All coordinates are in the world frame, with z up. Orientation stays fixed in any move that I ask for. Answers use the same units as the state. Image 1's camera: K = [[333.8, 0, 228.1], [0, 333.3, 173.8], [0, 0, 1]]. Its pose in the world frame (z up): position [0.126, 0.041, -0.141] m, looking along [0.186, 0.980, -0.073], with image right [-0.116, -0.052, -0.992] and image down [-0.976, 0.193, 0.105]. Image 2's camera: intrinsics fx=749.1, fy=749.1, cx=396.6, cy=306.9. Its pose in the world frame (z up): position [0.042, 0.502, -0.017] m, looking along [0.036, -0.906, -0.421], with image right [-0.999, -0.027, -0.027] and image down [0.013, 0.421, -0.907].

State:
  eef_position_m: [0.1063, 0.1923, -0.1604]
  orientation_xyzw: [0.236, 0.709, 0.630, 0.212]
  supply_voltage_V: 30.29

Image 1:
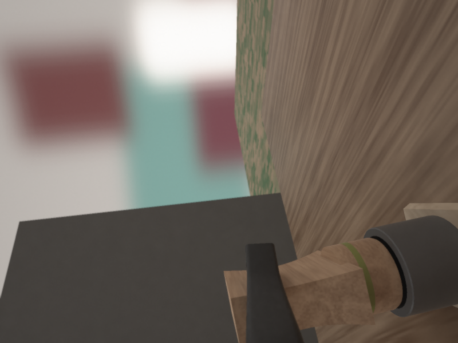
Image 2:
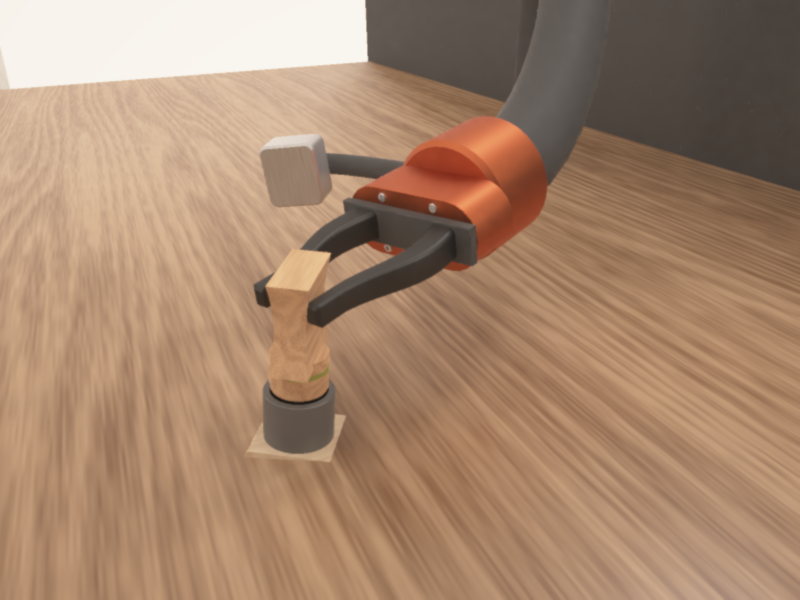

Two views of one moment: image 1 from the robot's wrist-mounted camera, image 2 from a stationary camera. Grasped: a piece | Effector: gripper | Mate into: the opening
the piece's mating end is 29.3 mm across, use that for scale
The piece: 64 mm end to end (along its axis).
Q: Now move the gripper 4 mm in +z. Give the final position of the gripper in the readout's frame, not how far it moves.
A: [0.1063, 0.1923, -0.1564]
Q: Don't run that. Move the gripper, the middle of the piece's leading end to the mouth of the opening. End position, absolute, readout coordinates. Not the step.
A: [0.1065, 0.1924, -0.1618]
